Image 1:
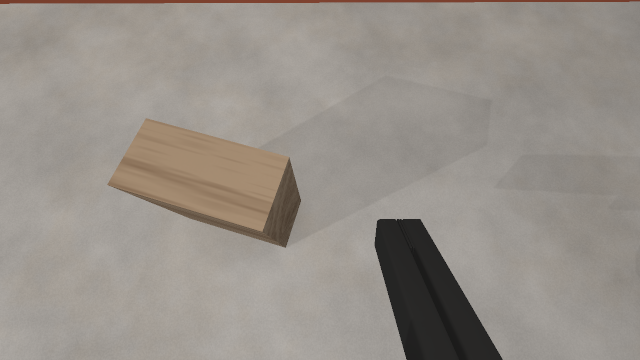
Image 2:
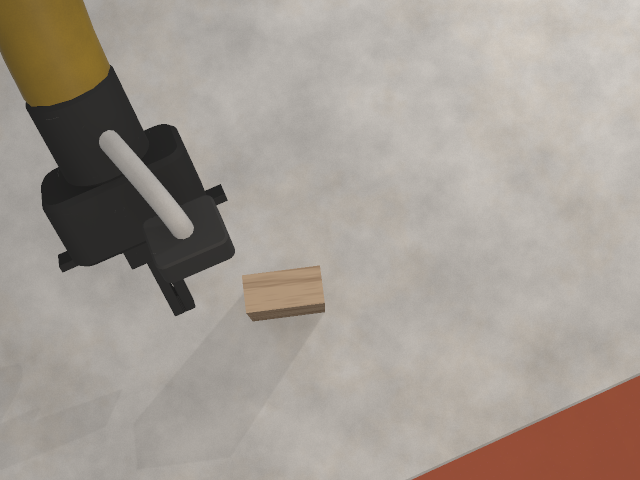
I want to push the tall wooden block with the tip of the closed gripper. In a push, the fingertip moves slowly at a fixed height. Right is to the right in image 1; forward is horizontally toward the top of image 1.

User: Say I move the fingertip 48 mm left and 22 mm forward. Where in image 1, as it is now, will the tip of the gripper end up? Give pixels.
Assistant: (277, 179)

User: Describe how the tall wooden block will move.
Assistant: It slides, and turns counterclockwise by about 10° (seen from above).

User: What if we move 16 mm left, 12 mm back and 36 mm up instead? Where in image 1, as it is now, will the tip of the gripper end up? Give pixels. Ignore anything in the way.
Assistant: (376, 260)

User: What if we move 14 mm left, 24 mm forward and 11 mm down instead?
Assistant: (355, 184)

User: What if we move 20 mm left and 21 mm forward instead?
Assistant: (343, 182)
